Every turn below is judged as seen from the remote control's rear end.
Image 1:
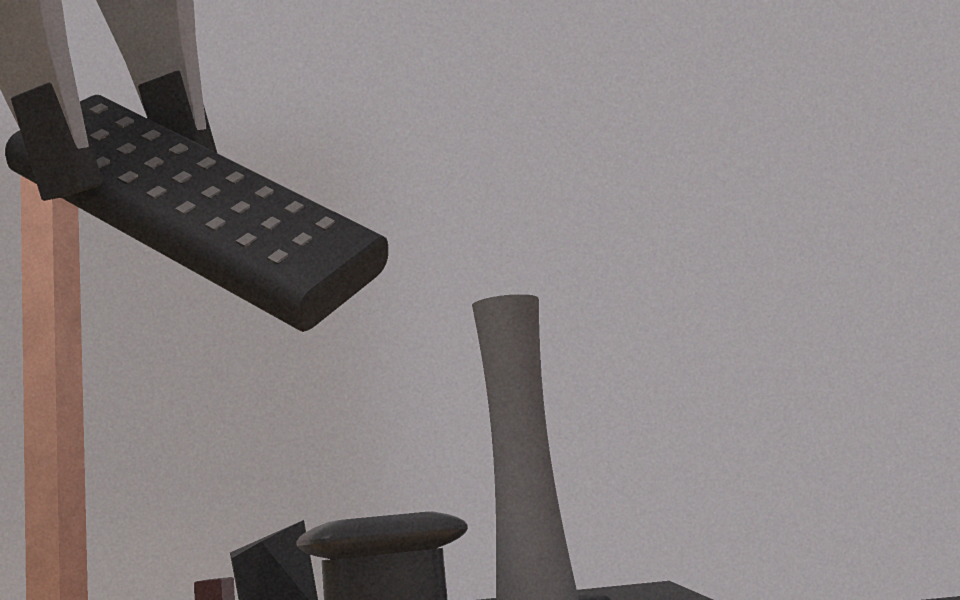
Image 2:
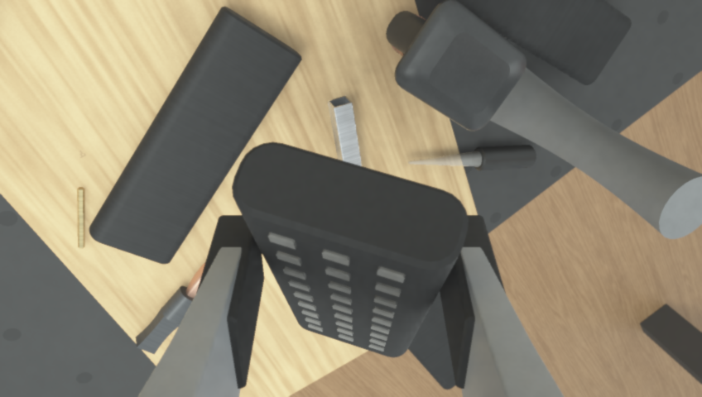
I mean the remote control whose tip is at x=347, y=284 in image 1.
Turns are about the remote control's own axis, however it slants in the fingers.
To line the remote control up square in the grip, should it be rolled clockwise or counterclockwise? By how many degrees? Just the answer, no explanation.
counterclockwise, 18°

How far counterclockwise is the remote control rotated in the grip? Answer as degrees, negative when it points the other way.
-18
